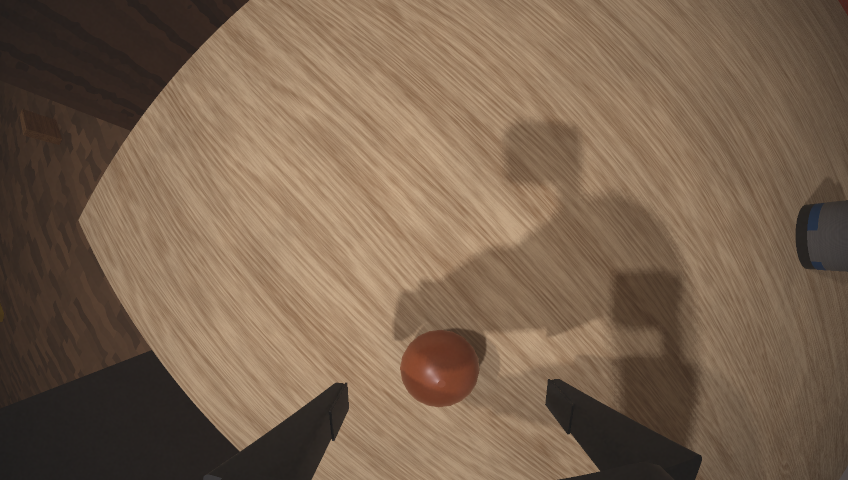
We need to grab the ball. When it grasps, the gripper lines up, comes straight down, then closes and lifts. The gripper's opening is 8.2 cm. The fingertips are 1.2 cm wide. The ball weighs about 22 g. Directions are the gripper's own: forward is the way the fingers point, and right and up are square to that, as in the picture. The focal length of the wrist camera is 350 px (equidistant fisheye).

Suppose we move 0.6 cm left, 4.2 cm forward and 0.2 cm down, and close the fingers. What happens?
It's held firmly, and lifts cleanly.

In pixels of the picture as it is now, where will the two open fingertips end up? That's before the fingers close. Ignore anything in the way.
(353, 366) and (509, 365)

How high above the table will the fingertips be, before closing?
2.2 cm
